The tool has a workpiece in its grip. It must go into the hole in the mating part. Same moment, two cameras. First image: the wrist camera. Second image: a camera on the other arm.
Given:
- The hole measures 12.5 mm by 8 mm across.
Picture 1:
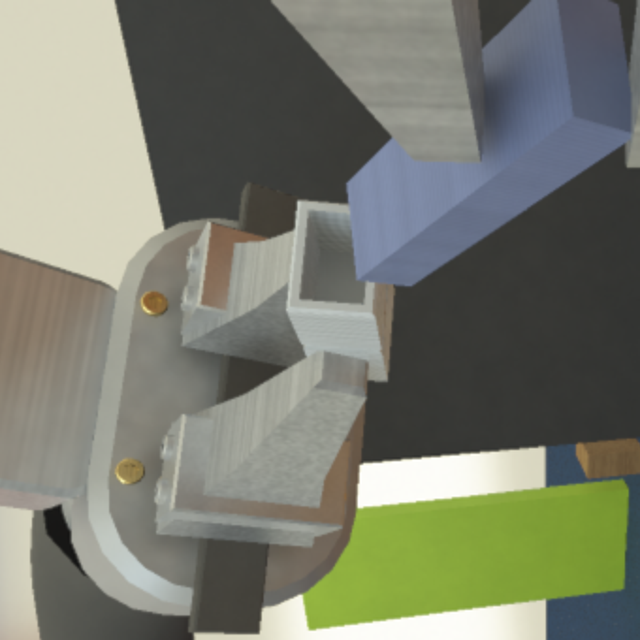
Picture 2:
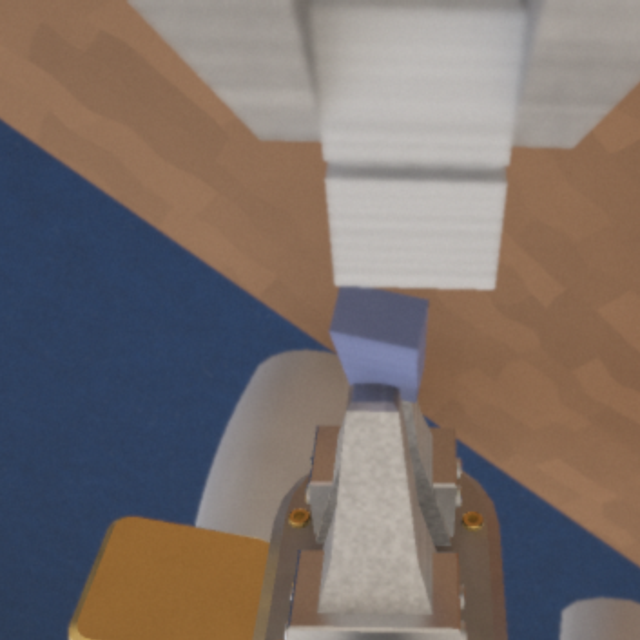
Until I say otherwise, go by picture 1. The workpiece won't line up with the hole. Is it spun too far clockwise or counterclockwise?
It's spun 11° too far counterclockwise.
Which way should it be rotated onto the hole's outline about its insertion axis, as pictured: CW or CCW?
CW
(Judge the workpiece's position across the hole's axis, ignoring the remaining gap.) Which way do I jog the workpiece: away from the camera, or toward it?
away
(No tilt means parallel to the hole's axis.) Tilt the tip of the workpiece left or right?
Right
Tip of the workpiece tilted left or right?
Left
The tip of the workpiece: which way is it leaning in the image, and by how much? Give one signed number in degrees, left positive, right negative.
29°
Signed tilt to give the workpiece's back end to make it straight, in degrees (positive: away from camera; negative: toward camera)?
+9°
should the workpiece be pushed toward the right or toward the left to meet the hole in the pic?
toward the left
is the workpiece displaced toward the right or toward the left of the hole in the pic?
toward the right
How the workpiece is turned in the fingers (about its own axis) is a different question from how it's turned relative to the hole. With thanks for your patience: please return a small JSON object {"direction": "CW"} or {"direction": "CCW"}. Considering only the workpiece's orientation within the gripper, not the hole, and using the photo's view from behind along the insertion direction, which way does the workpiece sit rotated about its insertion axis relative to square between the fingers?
{"direction": "CCW"}
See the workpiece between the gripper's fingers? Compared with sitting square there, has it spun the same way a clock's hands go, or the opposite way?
It has spun the opposite way to a clock's hands, by 11°.
